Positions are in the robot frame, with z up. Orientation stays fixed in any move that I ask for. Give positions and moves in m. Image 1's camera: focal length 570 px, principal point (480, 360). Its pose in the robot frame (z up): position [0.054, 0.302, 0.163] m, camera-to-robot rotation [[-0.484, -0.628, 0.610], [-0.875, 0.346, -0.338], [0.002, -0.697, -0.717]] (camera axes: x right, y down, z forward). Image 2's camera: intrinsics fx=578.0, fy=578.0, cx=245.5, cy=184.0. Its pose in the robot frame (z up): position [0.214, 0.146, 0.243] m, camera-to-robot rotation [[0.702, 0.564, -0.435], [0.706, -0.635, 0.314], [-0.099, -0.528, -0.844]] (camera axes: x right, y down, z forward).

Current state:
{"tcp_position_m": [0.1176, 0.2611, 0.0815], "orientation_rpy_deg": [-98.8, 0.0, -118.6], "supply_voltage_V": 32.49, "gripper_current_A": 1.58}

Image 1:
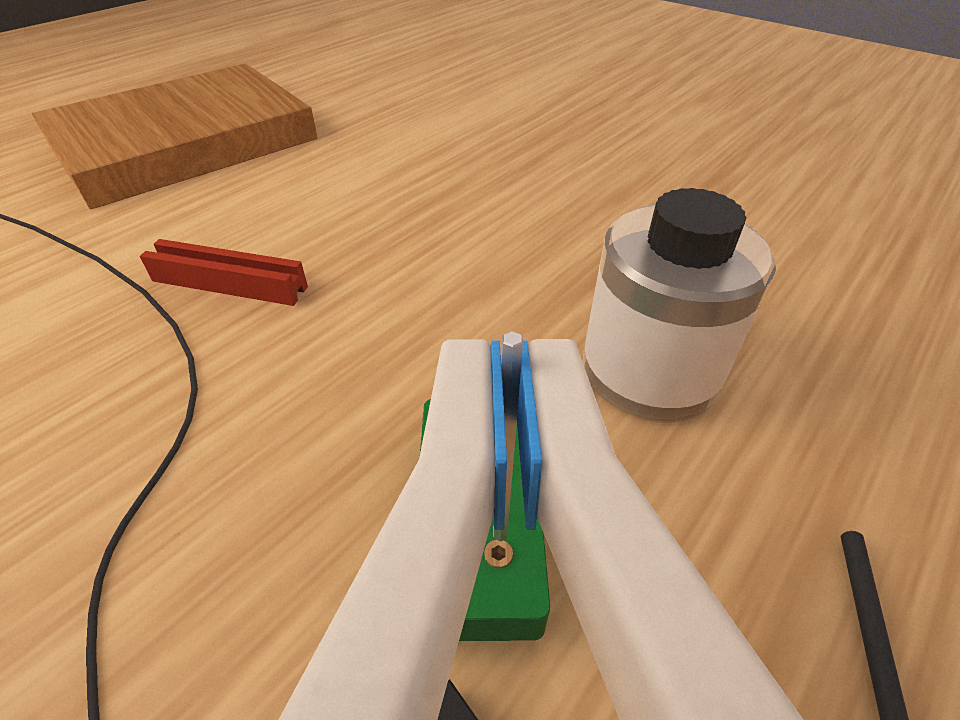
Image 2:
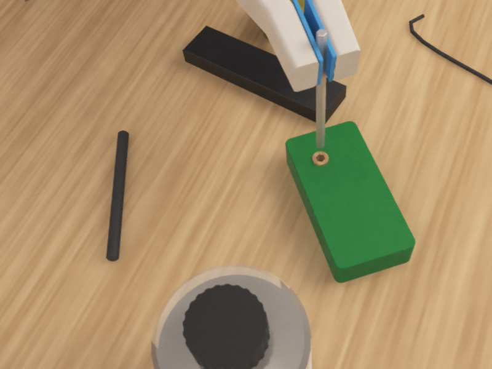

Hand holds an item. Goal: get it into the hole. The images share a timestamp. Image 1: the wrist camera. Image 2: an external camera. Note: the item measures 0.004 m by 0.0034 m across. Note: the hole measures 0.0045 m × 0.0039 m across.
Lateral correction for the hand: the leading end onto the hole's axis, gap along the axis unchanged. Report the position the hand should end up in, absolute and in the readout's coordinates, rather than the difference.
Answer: [0.1177, 0.2613, 0.0815]
